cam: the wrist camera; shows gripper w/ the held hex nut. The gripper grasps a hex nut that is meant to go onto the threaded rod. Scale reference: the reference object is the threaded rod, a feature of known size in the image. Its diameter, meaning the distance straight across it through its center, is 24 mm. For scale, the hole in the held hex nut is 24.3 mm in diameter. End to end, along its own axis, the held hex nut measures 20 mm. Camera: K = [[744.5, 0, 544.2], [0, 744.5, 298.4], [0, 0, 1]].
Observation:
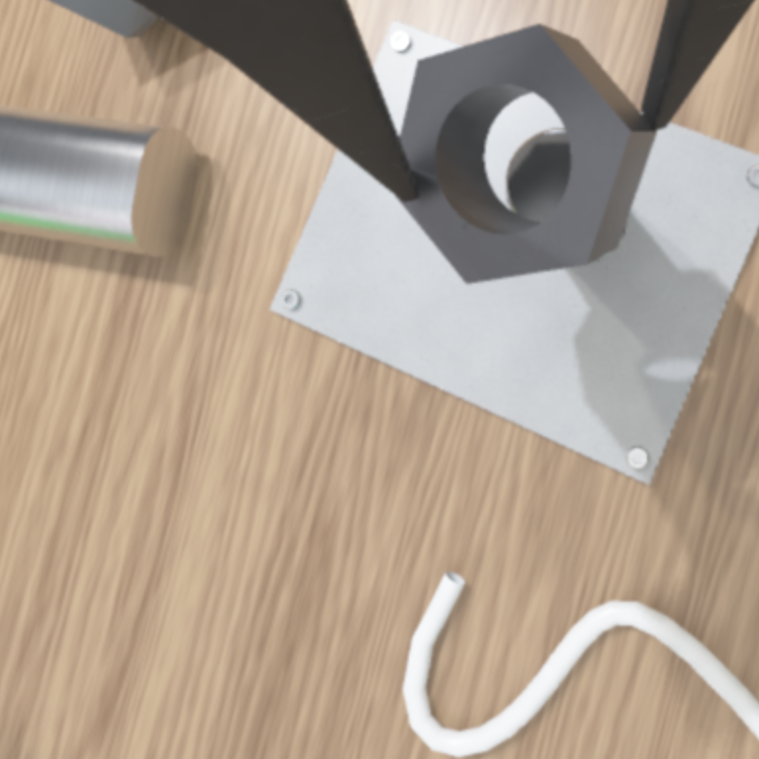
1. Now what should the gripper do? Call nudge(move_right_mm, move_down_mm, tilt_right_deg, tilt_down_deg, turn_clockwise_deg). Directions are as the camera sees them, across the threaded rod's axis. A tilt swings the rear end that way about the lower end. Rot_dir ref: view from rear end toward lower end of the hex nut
nudge(0.9, 1.4, 11, -15, 0)
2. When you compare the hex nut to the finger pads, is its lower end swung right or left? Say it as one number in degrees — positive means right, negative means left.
27.6
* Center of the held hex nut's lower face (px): [543, 158]
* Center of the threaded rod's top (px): [558, 181]
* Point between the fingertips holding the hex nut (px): [532, 153]
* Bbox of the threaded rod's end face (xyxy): [507, 129, 610, 233]
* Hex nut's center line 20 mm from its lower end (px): [501, 160]
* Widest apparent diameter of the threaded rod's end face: 105 px
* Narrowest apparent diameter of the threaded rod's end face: 101 px
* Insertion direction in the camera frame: [0.16, 0.07, 0.99]
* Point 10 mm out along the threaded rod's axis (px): [551, 169]
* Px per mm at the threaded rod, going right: 4.8
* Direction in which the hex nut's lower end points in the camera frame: [0.34, -0.20, 0.92]
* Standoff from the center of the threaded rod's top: 0.0138 m
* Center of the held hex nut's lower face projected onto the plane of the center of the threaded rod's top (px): [554, 174]
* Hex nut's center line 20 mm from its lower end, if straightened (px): [523, 127]
